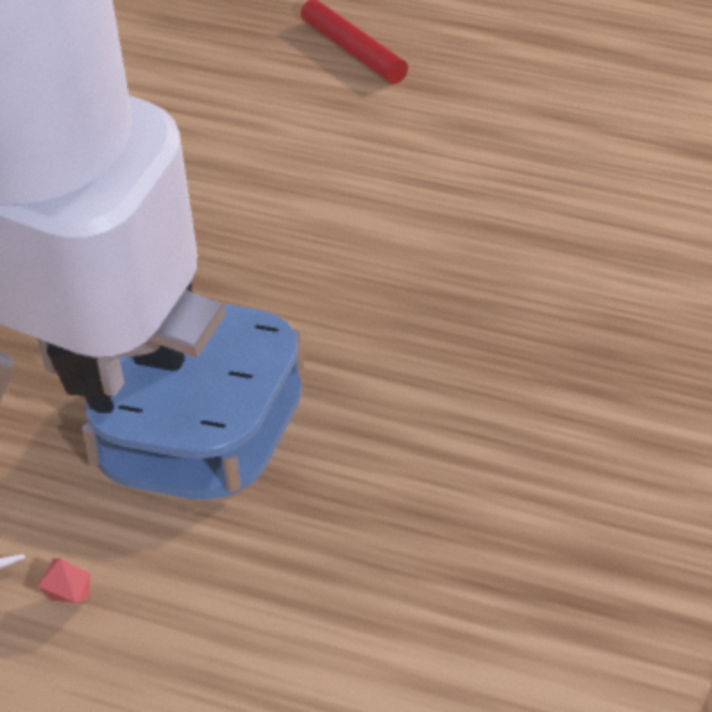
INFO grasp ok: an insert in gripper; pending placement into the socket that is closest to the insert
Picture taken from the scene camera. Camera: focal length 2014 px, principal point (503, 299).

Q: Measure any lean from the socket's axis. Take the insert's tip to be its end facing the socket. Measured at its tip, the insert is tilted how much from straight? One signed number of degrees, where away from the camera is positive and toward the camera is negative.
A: +19°

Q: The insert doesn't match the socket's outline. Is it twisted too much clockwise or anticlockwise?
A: anticlockwise

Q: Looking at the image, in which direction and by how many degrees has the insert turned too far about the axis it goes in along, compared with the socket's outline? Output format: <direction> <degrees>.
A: counterclockwise 10

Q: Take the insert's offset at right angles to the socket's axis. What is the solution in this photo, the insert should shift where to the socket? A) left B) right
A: B

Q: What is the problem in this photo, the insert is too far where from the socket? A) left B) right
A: A

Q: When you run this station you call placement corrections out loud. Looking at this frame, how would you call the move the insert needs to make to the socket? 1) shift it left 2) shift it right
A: 2

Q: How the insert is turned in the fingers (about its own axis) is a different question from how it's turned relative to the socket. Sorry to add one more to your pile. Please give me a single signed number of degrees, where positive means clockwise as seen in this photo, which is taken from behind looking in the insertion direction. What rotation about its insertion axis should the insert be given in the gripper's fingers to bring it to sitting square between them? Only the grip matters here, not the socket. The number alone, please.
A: 18

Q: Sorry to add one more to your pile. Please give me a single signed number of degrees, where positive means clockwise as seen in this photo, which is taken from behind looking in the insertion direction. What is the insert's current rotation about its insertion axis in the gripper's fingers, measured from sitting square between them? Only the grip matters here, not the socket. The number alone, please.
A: -18

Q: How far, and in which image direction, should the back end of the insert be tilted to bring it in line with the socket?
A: 7° to the right

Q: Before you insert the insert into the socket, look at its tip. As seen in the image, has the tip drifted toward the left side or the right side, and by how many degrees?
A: The right side, 7 degrees
